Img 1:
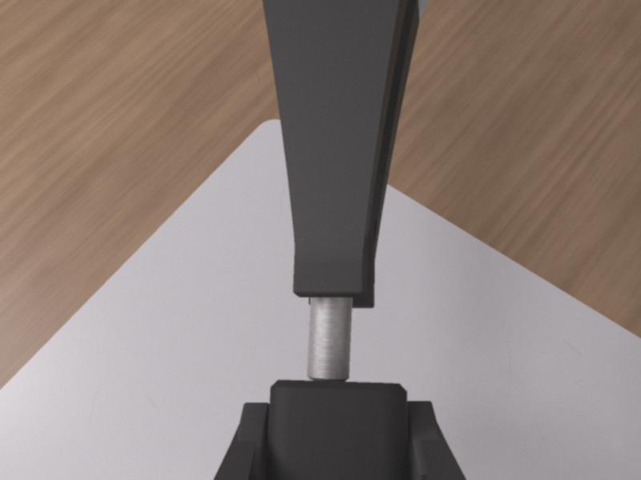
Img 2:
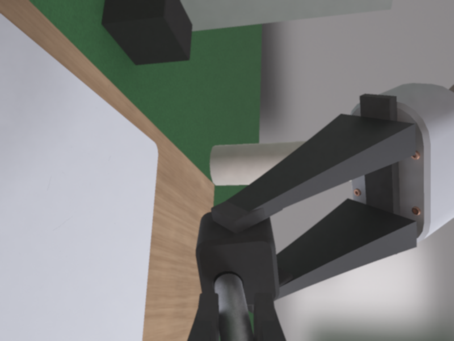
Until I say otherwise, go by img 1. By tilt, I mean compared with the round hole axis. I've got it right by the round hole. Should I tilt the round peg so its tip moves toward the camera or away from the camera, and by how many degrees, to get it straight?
Tip toward the camera, 6°
